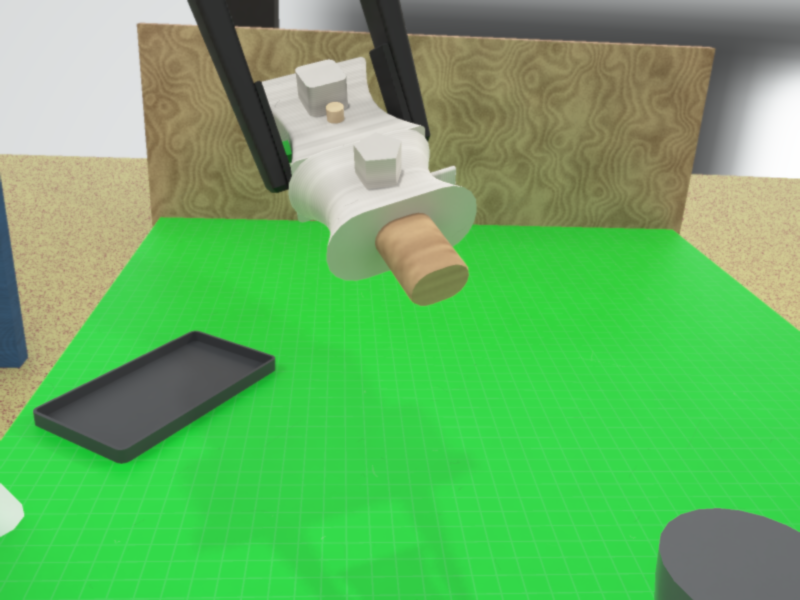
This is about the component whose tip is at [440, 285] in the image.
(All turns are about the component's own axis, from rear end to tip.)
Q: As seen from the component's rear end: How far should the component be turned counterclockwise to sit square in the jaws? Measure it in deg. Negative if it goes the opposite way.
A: -2.9
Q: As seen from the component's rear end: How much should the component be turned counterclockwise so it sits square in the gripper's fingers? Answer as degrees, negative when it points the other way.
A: -2.9
